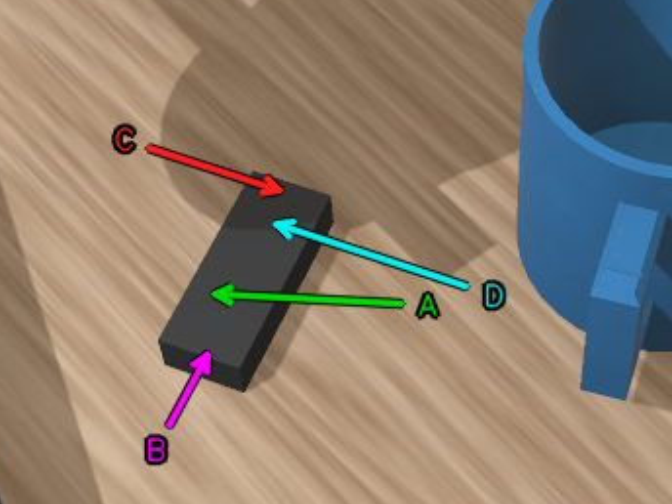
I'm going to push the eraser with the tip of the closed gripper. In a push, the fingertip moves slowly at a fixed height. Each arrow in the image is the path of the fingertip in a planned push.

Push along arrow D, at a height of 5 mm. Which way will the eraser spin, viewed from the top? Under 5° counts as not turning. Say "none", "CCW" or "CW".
CCW
